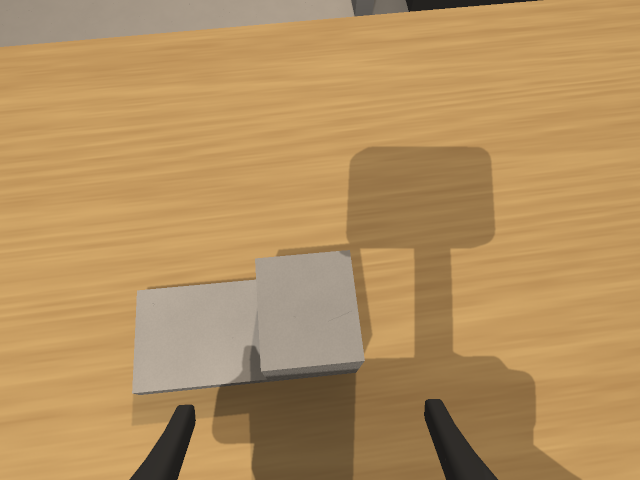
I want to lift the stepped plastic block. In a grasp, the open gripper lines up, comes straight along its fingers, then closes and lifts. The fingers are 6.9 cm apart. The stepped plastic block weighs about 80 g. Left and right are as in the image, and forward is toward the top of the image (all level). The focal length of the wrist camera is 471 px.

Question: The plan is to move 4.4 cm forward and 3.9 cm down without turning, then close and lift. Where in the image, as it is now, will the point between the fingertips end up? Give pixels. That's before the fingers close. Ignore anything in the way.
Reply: (310, 300)

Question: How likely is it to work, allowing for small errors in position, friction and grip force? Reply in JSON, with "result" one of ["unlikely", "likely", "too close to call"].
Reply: {"result": "likely"}

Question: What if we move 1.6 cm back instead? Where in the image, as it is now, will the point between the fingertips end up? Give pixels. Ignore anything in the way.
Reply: (310, 470)
